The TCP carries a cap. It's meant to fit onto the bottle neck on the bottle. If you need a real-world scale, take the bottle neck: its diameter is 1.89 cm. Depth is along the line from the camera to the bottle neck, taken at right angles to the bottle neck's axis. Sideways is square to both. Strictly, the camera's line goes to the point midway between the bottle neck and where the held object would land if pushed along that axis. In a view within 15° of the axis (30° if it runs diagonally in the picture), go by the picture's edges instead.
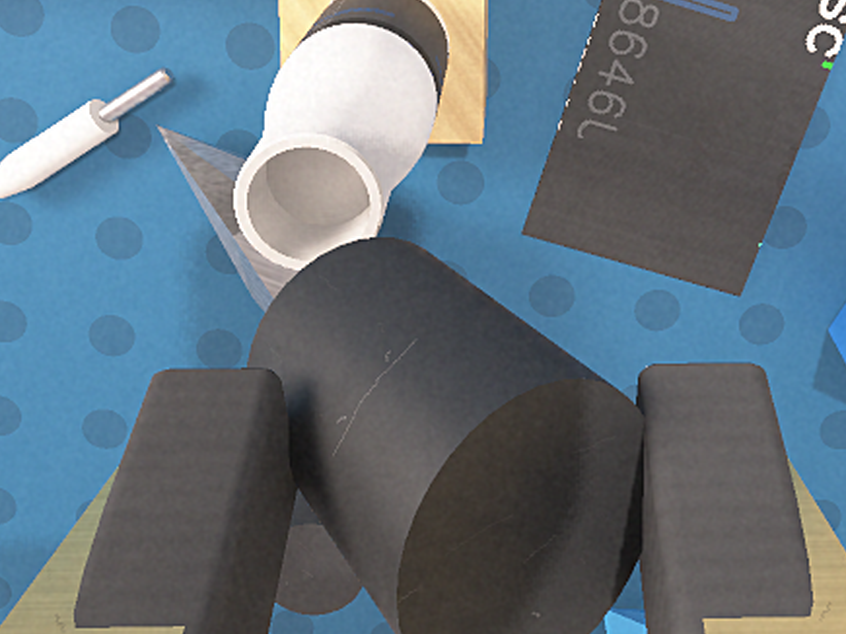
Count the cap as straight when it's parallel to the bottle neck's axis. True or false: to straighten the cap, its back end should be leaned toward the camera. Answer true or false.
false
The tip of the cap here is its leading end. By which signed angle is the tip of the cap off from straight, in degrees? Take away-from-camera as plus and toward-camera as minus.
+18°
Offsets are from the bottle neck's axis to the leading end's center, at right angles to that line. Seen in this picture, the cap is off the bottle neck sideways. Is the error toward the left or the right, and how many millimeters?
Toward the right, 10.6 mm
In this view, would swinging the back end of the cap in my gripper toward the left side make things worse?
No
